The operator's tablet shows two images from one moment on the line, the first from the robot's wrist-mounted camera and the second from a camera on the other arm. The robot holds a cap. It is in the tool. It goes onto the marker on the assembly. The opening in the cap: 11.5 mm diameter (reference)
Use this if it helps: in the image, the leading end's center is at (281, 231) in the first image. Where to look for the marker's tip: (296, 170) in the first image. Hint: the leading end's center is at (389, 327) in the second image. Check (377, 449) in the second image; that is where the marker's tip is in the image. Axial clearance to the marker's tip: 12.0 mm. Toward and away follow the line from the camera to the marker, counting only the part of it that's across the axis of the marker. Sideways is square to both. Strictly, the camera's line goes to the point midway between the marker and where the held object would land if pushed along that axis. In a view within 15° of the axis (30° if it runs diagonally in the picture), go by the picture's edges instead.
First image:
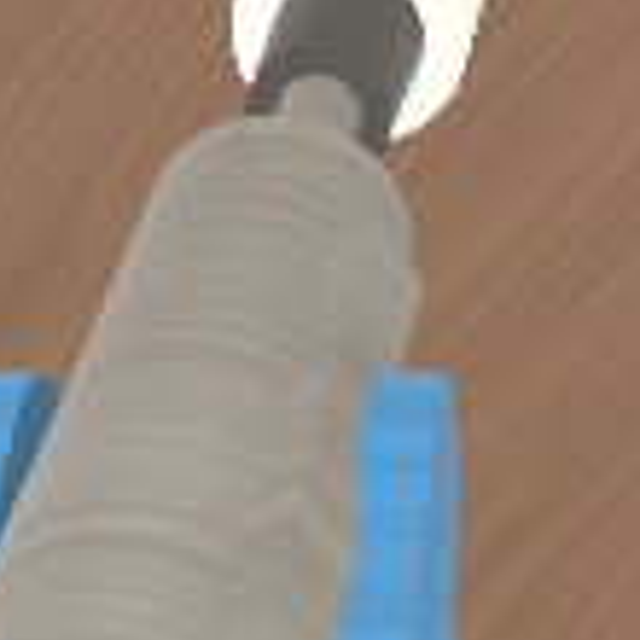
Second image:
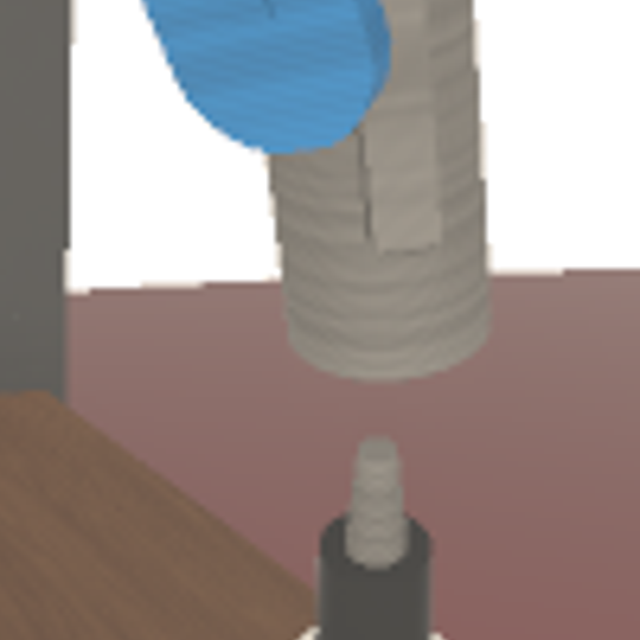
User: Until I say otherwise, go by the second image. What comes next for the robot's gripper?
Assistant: Swing the cap's rear end 5° right and 3° closer to the camera, pivoting on its leading end. Move the cap 0.7 mm left and 1.3 mm farther from the camera. Then push it straight on.
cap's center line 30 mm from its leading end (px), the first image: (175, 538)
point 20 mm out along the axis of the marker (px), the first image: (241, 309)
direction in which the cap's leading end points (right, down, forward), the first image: [0.02, -0.45, 0.89]
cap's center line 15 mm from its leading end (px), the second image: (372, 134)
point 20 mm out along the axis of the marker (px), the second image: (380, 219)
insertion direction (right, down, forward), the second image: [0.08, 0.69, 0.72]
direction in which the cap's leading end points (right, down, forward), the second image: [0.16, 0.72, 0.68]
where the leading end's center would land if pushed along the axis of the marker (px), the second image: (387, 460)
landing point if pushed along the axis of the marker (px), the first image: (312, 152)
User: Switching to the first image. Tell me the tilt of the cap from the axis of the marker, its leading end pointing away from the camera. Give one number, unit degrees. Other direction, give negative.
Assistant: -5
